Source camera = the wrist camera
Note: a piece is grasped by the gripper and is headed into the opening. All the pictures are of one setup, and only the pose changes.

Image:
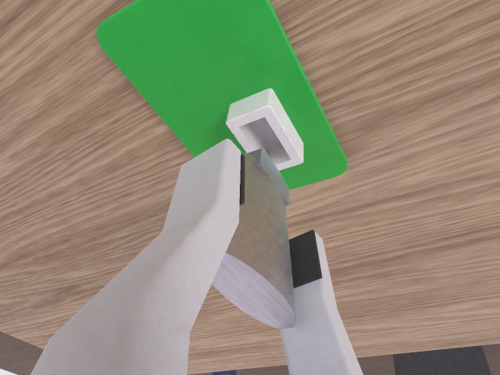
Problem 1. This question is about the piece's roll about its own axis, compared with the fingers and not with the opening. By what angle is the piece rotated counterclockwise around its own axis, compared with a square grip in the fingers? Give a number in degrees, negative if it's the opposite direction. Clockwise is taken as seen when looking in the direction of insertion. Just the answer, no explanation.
-7
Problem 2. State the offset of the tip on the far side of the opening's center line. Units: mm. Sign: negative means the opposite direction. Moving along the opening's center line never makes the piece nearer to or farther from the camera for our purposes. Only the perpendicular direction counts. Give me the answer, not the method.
0
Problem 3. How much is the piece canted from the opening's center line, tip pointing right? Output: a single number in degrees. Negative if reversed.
0
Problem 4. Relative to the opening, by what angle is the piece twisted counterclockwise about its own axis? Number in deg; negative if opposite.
0
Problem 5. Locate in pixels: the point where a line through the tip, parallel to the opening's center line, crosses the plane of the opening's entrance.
[266, 143]
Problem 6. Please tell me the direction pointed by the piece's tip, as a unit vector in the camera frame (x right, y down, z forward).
[0.09, -0.73, 0.68]

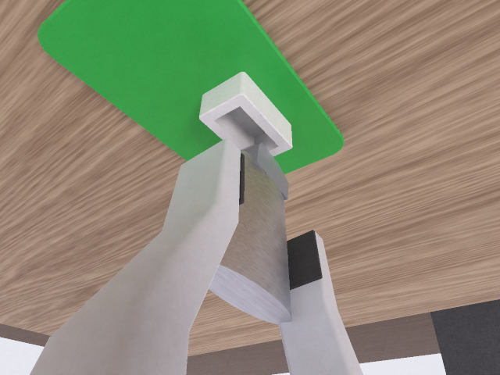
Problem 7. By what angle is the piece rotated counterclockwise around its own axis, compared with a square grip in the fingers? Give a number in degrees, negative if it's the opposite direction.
-6
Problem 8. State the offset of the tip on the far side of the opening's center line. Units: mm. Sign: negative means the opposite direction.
8
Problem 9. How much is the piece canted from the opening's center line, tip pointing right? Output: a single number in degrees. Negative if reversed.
5
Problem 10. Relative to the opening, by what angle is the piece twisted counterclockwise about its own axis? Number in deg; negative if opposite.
-6
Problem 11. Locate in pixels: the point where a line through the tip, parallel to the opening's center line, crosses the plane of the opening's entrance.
[263, 150]
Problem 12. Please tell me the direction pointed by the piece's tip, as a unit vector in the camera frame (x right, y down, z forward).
[0.11, -0.80, 0.60]

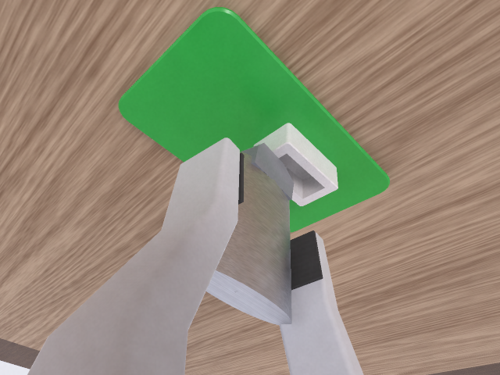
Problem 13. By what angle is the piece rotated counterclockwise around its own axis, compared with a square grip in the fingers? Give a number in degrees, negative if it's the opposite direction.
0
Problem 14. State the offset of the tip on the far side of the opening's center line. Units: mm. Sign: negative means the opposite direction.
-11
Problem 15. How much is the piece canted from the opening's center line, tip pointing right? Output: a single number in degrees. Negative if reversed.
5
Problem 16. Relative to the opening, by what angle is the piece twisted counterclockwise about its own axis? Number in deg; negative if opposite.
-8
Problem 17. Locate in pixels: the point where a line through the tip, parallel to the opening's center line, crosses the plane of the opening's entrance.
[267, 154]
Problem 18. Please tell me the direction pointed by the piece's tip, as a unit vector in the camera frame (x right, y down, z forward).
[0.17, -0.80, 0.57]

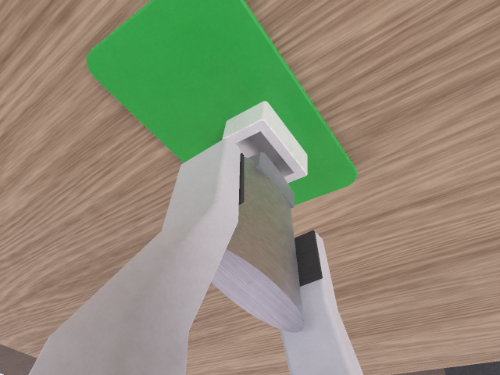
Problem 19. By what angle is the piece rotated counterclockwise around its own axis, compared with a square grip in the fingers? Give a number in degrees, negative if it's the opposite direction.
0
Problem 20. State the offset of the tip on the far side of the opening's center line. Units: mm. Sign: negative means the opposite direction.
2
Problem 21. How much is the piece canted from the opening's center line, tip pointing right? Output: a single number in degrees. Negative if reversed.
1
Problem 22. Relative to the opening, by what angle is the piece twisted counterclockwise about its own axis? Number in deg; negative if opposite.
0
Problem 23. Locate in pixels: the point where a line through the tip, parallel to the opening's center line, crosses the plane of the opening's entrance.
[268, 163]
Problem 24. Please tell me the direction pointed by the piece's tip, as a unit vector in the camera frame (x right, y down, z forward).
[0.11, -0.68, 0.73]
